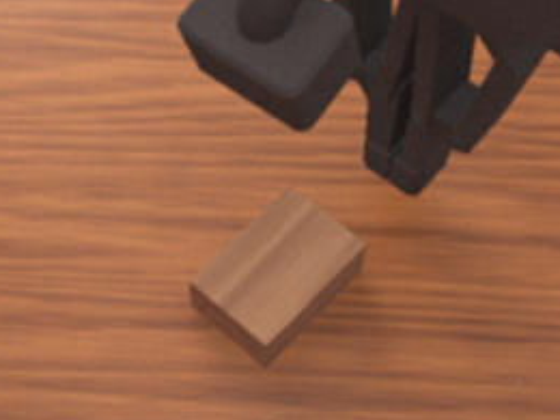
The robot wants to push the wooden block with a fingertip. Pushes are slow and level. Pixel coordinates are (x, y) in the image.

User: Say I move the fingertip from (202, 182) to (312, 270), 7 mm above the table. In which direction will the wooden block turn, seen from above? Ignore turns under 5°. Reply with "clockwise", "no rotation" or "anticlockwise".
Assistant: clockwise
